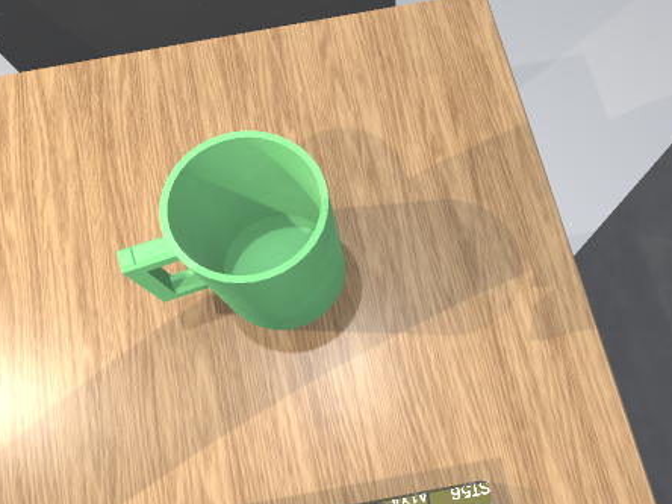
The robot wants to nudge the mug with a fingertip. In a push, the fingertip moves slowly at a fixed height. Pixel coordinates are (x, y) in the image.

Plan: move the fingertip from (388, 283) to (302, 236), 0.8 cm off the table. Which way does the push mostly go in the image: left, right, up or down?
left

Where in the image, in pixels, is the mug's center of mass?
(259, 250)

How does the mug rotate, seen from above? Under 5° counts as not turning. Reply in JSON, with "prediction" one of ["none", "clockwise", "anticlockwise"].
{"prediction": "anticlockwise"}
